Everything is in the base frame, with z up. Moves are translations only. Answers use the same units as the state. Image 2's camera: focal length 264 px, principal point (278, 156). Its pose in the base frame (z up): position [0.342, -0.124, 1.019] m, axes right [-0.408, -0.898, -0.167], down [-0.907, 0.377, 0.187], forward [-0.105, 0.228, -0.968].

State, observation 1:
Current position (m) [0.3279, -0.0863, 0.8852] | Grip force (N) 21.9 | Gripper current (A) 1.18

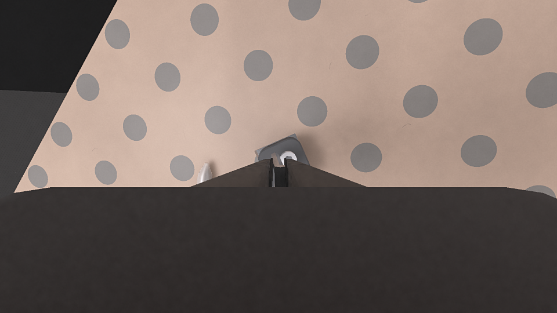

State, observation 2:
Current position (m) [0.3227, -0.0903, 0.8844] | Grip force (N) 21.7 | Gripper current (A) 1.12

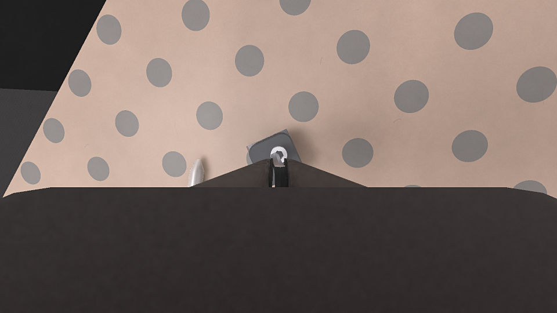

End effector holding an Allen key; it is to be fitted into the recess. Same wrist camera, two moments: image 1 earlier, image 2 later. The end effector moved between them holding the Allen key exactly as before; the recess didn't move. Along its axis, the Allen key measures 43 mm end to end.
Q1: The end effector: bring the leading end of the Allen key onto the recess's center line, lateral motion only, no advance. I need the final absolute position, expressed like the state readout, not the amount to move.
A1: [0.3222, -0.0927, 0.8839]
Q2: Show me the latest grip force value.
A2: 21.7 N
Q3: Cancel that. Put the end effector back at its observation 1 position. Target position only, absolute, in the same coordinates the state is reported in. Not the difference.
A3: [0.3279, -0.0863, 0.8852]
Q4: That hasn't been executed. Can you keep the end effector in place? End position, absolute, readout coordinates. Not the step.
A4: [0.3227, -0.0903, 0.8844]
